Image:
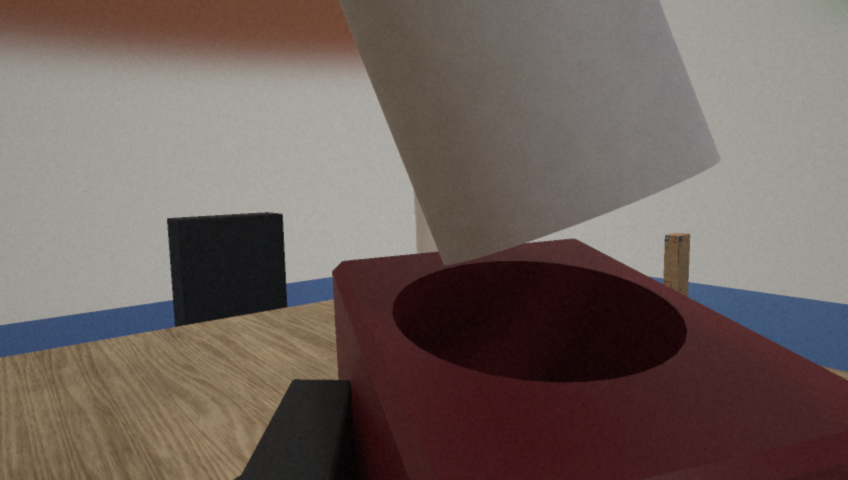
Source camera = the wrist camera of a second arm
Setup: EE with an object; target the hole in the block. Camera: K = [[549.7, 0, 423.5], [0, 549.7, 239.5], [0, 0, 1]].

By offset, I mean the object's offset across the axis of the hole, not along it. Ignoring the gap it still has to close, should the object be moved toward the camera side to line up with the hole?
No
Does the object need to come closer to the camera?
No.
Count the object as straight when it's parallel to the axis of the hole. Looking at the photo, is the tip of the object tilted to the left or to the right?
To the right.
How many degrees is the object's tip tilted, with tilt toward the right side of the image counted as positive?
24°
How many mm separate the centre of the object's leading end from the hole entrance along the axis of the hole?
12.4 mm
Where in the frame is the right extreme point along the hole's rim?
x=684, y=320
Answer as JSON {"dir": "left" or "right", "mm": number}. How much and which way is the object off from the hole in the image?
{"dir": "right", "mm": 3.8}
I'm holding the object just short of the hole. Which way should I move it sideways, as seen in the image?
Left.
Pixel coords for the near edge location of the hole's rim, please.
x=523, y=379
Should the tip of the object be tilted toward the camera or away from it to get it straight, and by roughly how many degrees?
Away from the camera, 10°
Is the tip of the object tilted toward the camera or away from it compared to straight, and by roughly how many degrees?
Toward the camera, 10°
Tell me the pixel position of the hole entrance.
x=532, y=306
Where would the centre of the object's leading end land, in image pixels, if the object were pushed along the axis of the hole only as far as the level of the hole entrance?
x=564, y=313
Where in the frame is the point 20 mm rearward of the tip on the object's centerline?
x=506, y=47
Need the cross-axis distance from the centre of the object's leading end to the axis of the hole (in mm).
4.0 mm
